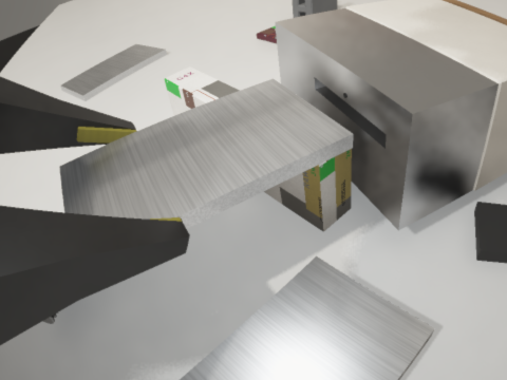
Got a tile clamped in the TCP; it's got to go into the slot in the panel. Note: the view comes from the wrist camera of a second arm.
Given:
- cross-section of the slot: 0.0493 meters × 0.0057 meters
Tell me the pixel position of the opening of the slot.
(345, 108)
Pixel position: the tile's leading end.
(308, 108)
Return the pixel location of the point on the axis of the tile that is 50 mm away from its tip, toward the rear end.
(172, 166)
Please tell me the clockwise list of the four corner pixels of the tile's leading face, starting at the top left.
(273, 78), (353, 133), (353, 147), (275, 90)
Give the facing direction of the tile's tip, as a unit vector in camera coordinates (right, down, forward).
[0.78, -0.39, 0.49]
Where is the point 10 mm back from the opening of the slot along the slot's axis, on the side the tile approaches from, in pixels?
(322, 116)
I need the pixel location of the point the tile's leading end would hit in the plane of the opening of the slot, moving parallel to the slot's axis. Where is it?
(345, 97)
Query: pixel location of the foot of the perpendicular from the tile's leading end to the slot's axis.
(309, 120)
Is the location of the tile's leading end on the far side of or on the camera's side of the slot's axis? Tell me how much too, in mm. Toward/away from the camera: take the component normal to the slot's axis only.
Camera's side, 2.8 mm
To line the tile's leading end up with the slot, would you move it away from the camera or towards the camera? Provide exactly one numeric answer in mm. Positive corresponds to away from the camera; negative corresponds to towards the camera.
+2.8
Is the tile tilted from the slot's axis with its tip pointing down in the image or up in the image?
Up
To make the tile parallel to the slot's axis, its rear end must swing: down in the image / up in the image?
Up
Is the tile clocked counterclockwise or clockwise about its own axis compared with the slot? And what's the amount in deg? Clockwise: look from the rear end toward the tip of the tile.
0°
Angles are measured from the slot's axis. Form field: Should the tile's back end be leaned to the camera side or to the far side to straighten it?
The back end should be leaned 5° to the far side.
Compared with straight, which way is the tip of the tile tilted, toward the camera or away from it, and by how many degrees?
Away from the camera, 5°
